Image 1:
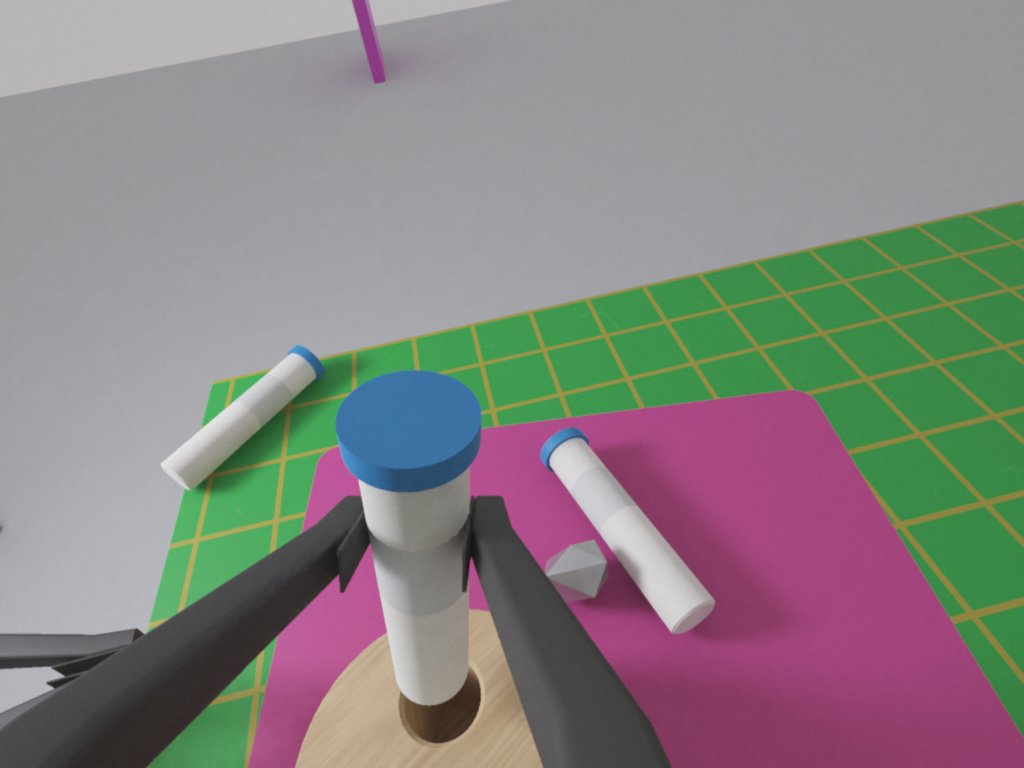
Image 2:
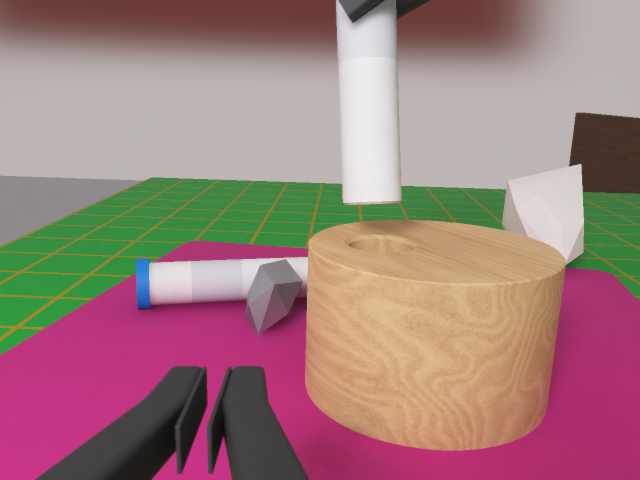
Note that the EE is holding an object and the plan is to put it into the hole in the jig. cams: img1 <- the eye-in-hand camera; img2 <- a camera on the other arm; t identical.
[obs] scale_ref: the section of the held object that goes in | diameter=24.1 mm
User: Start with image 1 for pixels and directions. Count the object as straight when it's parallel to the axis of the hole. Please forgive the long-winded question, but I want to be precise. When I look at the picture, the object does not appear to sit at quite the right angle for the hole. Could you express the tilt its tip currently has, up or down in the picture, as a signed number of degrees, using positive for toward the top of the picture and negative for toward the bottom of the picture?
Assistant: -6°

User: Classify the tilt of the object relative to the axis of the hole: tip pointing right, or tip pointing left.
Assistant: left

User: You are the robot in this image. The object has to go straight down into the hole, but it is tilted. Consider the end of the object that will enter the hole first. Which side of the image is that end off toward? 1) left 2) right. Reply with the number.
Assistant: 1

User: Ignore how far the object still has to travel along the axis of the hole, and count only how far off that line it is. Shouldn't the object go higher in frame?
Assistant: No

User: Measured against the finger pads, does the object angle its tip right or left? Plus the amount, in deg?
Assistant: left, 3°
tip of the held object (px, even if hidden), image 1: (432, 667)
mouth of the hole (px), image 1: (441, 696)
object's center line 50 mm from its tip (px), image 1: (425, 587)
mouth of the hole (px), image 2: (381, 243)
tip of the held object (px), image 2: (372, 204)
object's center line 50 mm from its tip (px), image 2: (368, 81)
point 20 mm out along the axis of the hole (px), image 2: (383, 195)
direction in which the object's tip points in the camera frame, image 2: [0.04, 1.00, 0.05]
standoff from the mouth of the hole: 16 mm
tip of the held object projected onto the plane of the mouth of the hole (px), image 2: (370, 242)
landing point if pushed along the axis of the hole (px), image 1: (442, 682)
